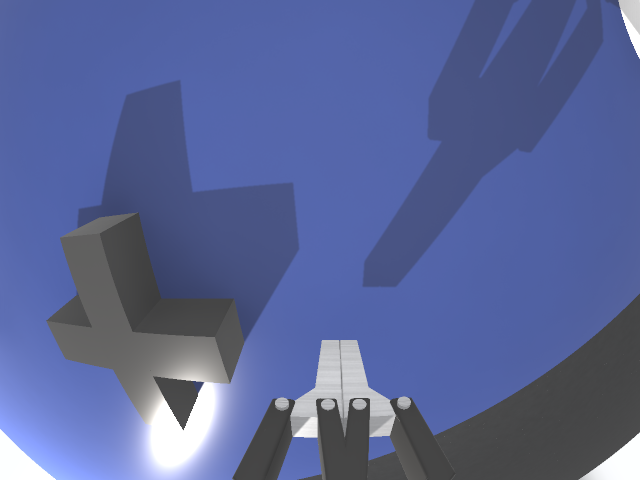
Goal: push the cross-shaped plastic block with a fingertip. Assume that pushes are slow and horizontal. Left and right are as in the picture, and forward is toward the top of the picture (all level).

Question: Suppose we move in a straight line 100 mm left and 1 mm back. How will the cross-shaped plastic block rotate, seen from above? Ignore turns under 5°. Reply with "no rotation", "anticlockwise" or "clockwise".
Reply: no rotation

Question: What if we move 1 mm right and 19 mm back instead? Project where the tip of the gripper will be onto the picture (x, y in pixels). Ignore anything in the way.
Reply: [339, 380]
